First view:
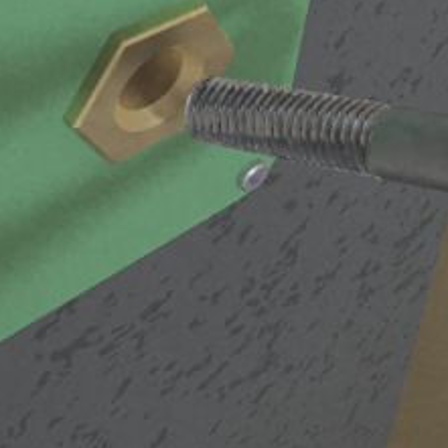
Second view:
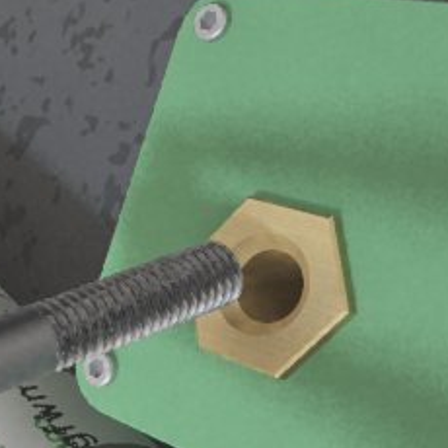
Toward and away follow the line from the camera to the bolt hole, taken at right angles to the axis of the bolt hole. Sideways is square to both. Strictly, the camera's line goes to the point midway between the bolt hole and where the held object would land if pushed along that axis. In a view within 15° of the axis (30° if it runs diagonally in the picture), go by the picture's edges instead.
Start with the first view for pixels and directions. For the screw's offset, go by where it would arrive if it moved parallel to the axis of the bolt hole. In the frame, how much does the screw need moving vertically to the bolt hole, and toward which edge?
2 mm, toward the bottom edge
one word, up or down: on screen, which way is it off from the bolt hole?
up
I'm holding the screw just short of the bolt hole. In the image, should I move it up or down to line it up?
down
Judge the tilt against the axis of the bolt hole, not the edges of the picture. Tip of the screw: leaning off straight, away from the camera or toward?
Away
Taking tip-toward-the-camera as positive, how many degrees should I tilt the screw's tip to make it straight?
19.3 degrees
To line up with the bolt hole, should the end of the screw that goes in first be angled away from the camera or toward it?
toward
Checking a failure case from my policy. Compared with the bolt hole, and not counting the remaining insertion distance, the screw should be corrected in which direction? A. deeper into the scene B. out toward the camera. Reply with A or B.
B
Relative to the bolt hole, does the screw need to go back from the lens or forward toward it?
Forward toward the lens, 1 mm.
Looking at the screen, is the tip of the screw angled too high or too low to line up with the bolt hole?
Too low
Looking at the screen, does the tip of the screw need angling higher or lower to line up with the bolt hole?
Higher
